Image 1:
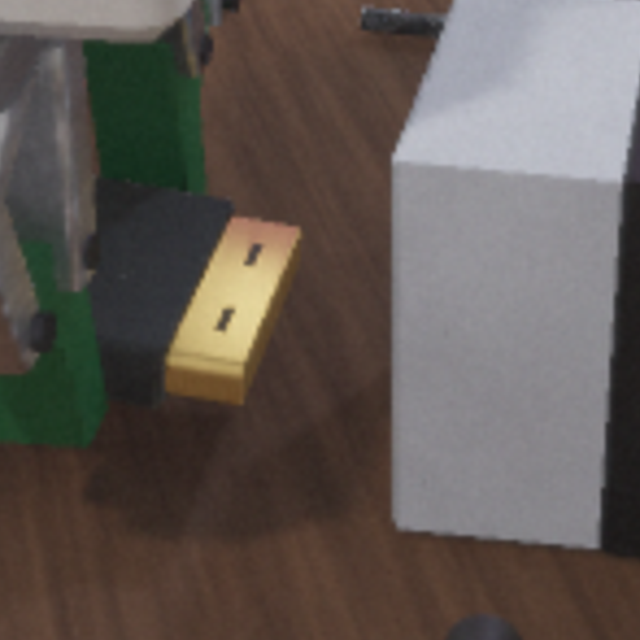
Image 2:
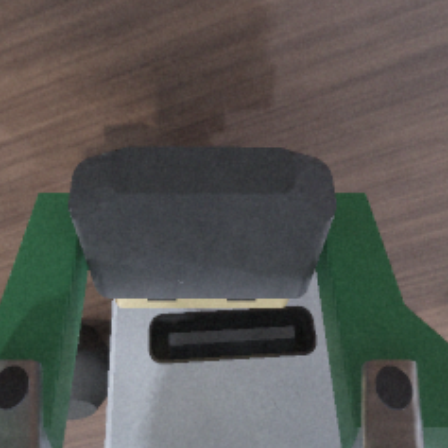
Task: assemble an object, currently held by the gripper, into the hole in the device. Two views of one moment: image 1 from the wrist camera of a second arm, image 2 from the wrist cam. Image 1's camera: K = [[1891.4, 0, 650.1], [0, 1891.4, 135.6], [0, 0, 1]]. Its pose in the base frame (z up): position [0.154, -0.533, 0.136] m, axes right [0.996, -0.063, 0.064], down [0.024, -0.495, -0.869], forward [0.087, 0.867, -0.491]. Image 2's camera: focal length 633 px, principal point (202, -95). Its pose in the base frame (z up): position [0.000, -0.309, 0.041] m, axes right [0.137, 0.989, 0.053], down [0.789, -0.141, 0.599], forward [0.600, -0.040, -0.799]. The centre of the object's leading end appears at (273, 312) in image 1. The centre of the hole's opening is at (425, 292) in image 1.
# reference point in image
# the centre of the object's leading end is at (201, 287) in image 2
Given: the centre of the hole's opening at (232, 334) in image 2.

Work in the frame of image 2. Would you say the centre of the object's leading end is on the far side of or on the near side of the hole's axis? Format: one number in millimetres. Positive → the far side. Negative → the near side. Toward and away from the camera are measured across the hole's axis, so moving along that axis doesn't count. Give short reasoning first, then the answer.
Image 2: leading end at (201, 287), hole at (232, 334)
Image 1: leading end at (273, 312), hole at (425, 292)
Let g be the gap along the axis, d the offset away from image 2's camera, and s the offset to the right in image 2
s ≈ -6.3 mm
In image 2 it looks 6.6 mm out along the axis: 0.33 g + 0.94 d + 0.06 s = 6.6
In image 1 it looks 19.7 mm out along the axis: 0.99 g - 0.09 d - 0.11 s = 19.7
Solving: g = 19.3 mm, d = 0.7 mm
Answer: 0.7
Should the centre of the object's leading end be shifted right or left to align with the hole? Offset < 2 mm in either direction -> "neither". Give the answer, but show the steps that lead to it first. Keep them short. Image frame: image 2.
Leading end at (201, 287), hole at (232, 334)
Gap along the axis ≈ 19.3 mm
Pushed straight in, it lands at (201, 328)
Its miss has a component of 30.7 px left
Scale that way ≈ 4.91 px/mm
Offset = 30.7 / 4.91 = 6.3 mm
Answer: right
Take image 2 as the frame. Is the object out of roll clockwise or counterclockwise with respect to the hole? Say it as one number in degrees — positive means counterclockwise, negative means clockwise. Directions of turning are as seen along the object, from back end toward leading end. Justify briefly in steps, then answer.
Across its leading end, its midline runs from (115, 287) to (287, 287)
Matched to the hole, that would run from (115, 292) to (287, 282)
So it's rolled about 3° clockwise
Answer: -3
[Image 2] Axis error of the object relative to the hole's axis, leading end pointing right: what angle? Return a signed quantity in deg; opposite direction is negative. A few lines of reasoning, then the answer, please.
Leading end at (201, 287)
30 mm back along its center line: (202, 222)
If it were straight, that would be at (201, 203)
The difference has a component of 1.5 px right
At about 6.4 px/mm, that's 1.5 / 6.4 = 0.2 mm
Its back end leans asin(0.2 / 30) = 0° that way
Answer: 0
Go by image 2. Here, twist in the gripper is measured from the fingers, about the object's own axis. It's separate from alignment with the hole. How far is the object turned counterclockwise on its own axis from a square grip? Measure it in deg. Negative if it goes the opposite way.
0
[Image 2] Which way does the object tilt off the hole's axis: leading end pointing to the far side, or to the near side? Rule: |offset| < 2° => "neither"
far side
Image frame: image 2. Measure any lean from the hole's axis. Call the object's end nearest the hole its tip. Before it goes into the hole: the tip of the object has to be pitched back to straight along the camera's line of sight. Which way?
Toward the lens
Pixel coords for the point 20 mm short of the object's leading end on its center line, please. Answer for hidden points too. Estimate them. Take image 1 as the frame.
(124, 286)
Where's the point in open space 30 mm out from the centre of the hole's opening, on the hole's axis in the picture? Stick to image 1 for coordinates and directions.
(206, 271)
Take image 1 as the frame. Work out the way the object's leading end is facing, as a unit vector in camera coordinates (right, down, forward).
[0.98, 0.17, 0.02]
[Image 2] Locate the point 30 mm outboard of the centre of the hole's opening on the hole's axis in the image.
(237, 266)
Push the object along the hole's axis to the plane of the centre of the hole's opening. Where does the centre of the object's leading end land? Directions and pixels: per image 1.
(417, 326)
